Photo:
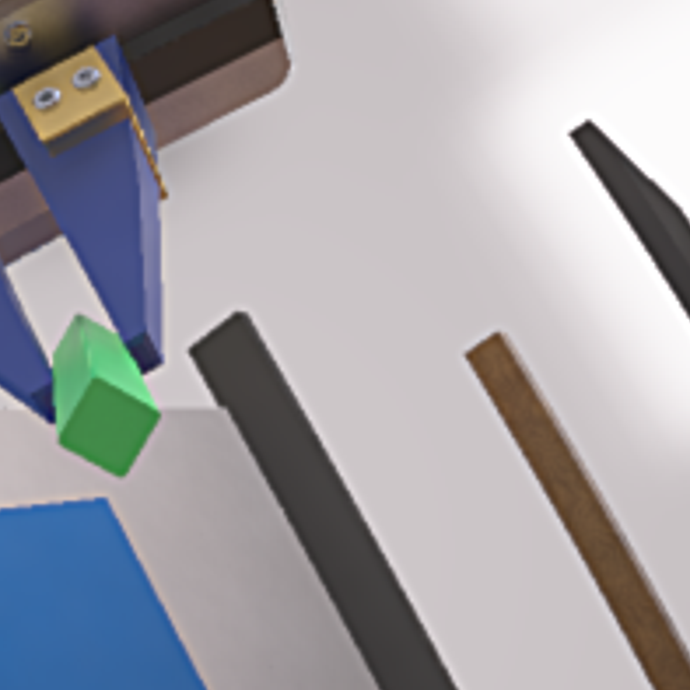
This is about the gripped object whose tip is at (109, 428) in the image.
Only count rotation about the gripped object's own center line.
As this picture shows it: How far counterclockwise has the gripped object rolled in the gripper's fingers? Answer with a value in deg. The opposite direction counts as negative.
32
